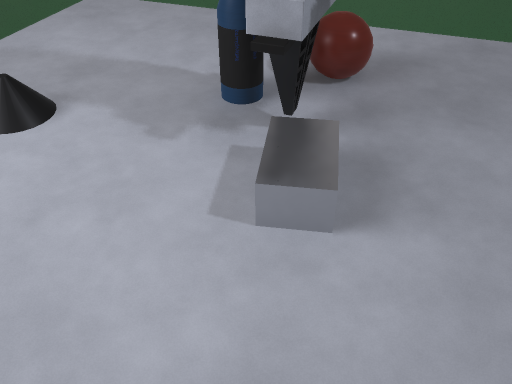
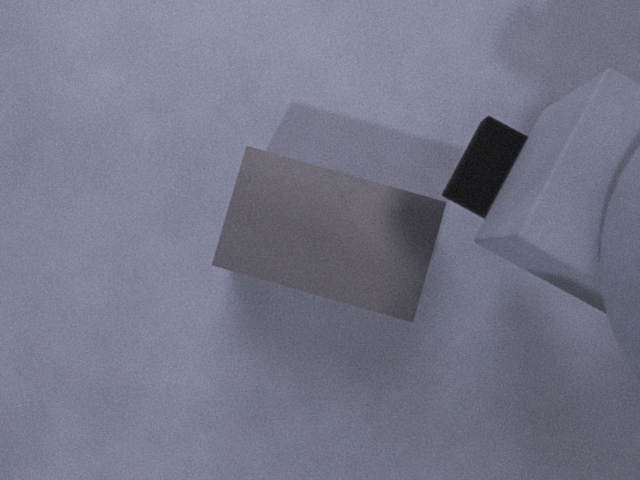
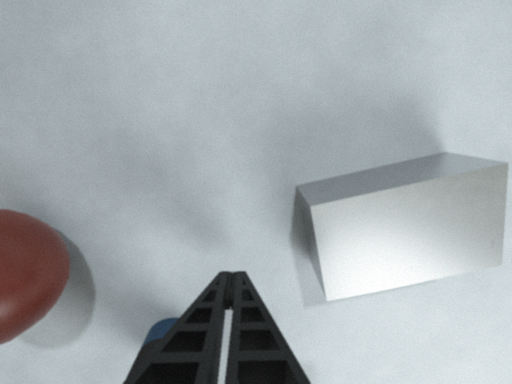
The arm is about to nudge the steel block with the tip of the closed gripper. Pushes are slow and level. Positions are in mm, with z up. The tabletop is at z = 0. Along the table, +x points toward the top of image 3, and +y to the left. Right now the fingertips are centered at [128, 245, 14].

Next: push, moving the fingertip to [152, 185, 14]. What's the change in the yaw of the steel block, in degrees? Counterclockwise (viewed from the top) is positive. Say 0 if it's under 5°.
0

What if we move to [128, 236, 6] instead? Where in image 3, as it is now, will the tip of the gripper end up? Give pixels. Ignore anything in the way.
[249, 267]

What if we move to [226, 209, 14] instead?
[311, 76]

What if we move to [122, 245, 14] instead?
[233, 286]
